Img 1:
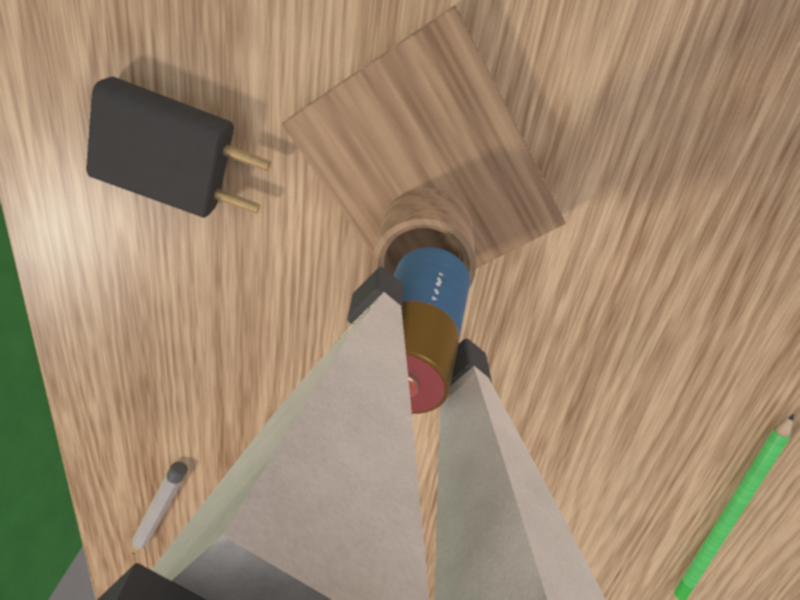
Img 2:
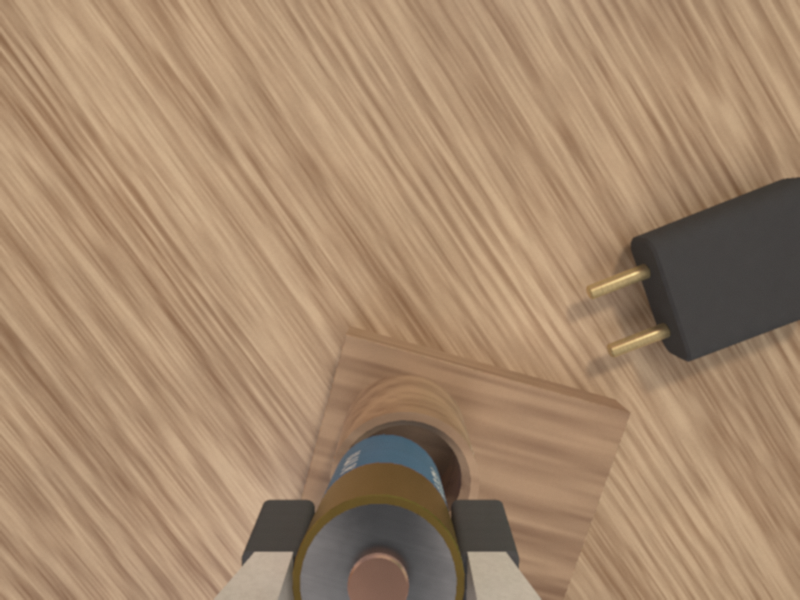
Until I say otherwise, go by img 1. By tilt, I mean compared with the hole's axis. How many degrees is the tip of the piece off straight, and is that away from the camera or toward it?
9°, toward the camera
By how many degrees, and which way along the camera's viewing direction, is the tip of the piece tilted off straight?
9° toward the camera
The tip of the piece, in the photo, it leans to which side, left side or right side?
right
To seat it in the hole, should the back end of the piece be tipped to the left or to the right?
right
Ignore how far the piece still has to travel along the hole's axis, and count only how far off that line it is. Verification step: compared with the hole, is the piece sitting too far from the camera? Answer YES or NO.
YES
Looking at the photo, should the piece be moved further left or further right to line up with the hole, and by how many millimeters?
Further left, 3 mm
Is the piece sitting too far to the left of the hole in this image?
No
